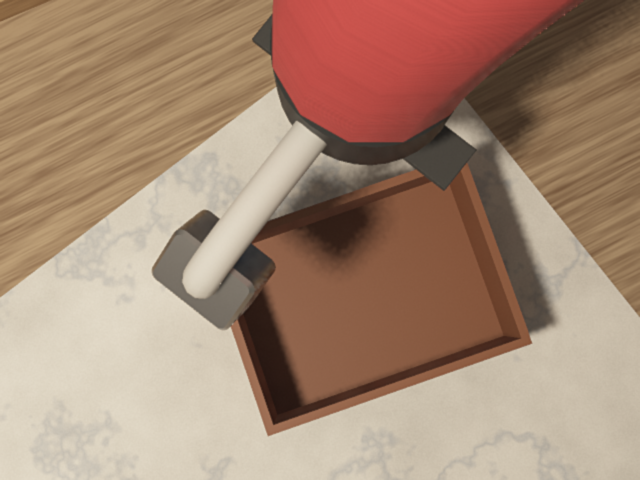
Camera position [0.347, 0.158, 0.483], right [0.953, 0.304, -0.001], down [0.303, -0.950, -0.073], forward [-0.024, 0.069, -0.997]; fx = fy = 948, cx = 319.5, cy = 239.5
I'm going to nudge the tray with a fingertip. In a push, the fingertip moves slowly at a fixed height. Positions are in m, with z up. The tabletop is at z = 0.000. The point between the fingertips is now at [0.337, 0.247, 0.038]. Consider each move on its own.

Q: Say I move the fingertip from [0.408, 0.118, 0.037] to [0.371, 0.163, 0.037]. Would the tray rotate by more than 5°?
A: No

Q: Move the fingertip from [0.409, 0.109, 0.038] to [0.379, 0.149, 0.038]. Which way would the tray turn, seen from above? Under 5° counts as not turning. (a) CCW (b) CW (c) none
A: c
